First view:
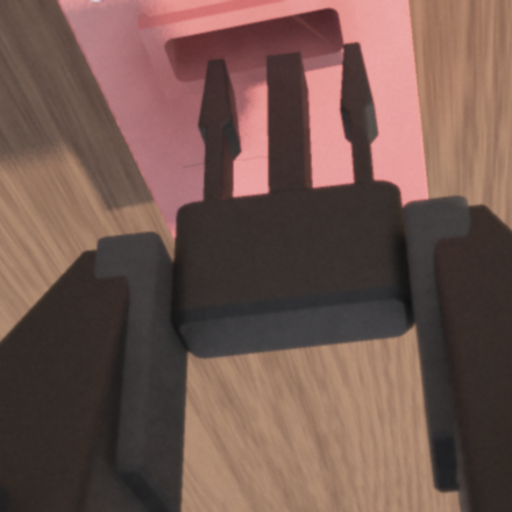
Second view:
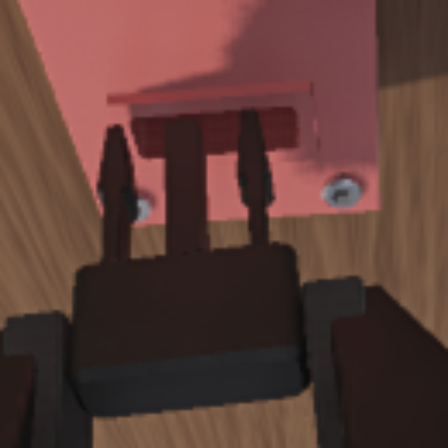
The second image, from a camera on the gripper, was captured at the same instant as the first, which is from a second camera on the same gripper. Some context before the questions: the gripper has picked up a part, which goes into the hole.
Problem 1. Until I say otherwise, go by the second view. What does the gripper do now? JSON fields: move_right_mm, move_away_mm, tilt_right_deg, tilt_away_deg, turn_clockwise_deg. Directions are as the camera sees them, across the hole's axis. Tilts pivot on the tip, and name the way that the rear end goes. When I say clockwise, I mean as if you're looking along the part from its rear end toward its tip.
{"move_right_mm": 3.9, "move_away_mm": 1.5, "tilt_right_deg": -5, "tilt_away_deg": 1, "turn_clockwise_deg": -1}
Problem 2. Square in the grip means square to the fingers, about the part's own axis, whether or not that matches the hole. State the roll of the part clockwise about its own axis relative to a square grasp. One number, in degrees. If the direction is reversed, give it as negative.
0.0
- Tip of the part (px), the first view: (287, 70)
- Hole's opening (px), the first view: (255, 45)
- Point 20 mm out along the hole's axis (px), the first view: (271, 159)
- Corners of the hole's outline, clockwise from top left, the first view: (161, 40), (337, 5), (345, 50), (178, 84)
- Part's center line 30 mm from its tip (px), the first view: (293, 255)
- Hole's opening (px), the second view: (215, 133)
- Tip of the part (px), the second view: (185, 136)
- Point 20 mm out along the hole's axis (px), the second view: (206, 246)
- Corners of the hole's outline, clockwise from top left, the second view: (126, 118), (296, 105), (301, 148), (140, 160)
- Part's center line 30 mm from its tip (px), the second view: (190, 317)
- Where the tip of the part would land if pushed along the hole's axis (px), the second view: (187, 121)
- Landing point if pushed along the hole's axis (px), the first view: (285, 55)
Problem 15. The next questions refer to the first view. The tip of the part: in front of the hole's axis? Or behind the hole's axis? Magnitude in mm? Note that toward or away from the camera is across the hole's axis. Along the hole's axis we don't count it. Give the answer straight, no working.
Behind, 2.1 mm
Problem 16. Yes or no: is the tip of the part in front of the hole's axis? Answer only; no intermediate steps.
No
